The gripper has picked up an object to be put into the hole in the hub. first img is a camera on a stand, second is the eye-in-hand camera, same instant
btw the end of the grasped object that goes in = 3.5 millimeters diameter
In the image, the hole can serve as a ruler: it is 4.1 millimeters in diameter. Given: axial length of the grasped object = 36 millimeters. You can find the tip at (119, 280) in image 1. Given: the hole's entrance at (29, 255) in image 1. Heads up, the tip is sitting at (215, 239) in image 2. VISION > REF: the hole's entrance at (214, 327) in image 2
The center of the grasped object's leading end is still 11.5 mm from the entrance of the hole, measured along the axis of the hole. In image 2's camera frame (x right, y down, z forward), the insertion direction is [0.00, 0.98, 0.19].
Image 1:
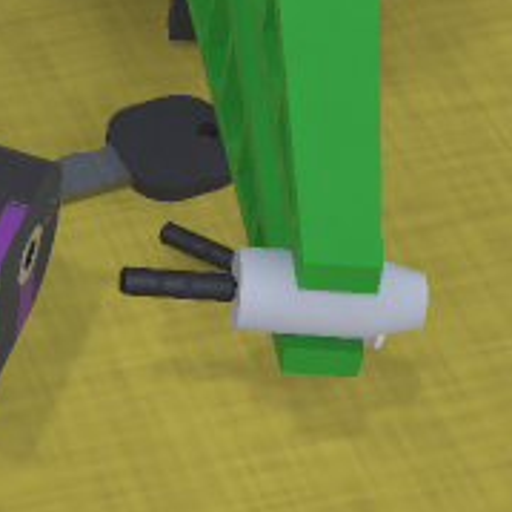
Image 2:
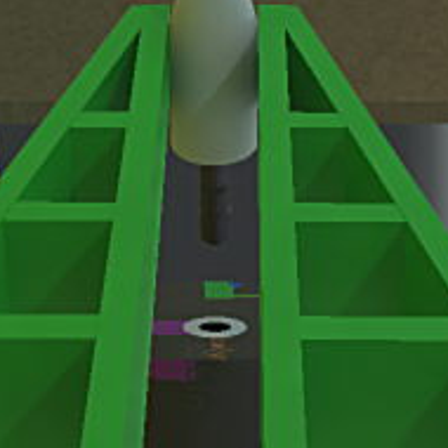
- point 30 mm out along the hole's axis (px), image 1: (265, 330)
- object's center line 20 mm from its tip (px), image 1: (285, 291)
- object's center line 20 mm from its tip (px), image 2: (213, 98)
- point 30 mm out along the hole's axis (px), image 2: (215, 90)
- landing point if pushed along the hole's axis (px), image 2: (214, 328)
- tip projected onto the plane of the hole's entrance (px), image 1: (31, 252)

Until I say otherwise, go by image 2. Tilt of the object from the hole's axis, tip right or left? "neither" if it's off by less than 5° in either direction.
neither

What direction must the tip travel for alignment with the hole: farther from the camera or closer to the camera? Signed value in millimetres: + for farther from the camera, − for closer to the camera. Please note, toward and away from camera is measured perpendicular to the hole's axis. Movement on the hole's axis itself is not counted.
0.5

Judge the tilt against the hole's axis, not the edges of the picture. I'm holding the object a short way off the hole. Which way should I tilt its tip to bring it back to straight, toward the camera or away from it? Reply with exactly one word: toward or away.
toward

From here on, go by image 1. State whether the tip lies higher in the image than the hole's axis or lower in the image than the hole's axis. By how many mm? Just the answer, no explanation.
0.4 mm higher

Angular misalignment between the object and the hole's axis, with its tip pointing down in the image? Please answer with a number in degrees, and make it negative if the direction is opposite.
14

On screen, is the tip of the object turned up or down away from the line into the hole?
down
